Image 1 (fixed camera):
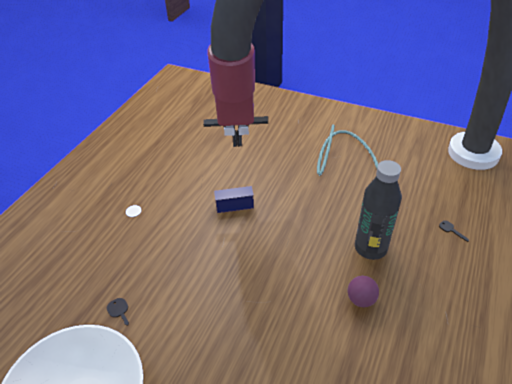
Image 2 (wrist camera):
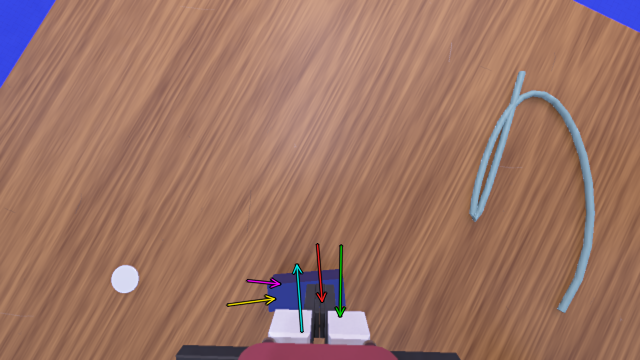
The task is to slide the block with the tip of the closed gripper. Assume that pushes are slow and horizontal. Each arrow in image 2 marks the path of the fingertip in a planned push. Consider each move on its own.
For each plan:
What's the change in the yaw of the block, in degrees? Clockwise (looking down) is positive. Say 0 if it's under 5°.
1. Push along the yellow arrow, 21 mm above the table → 0
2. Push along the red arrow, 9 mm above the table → 53
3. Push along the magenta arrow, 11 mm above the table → 0
